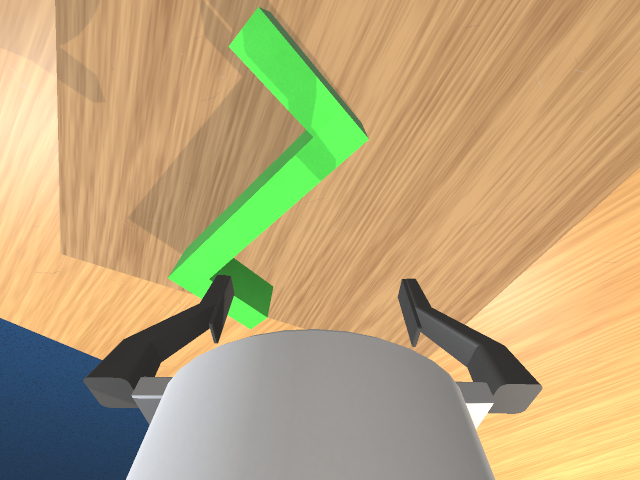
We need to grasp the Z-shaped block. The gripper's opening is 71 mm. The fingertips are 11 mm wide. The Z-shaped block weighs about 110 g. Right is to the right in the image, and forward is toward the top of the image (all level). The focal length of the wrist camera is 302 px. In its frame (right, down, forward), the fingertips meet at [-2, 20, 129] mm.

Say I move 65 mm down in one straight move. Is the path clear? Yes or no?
No
